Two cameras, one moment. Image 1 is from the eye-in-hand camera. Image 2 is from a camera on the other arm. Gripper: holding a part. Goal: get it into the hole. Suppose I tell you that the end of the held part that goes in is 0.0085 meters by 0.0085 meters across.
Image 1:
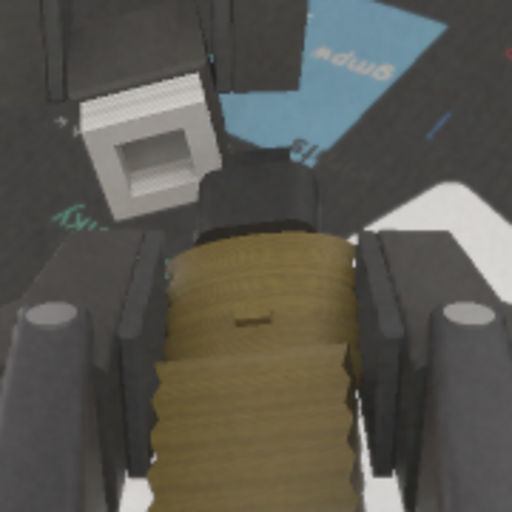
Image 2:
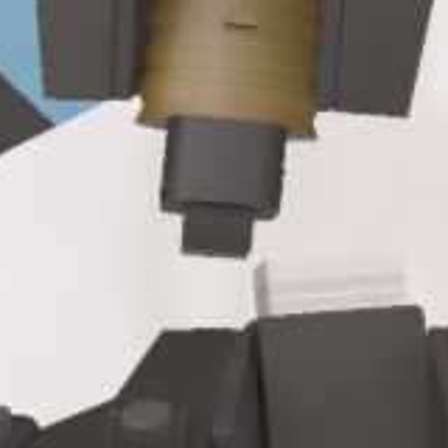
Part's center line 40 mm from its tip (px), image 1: [260, 431]
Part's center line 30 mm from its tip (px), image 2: [238, 22]
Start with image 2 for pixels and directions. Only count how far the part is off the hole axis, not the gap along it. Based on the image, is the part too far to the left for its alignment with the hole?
Yes
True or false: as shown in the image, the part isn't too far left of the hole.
False
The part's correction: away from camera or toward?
Toward the camera.
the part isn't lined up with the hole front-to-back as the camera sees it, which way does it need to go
forward, toward the camera
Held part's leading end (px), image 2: [214, 254]
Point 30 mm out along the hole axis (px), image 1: [179, 336]
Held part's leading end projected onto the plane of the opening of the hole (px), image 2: [215, 270]
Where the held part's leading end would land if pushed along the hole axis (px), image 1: [258, 163]
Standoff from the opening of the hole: 2.0 mm
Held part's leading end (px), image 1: [261, 172]
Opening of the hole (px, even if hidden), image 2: [323, 259]
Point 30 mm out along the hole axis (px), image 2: [306, 21]
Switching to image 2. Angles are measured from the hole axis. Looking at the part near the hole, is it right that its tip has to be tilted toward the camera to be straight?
No
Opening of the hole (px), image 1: [157, 163]
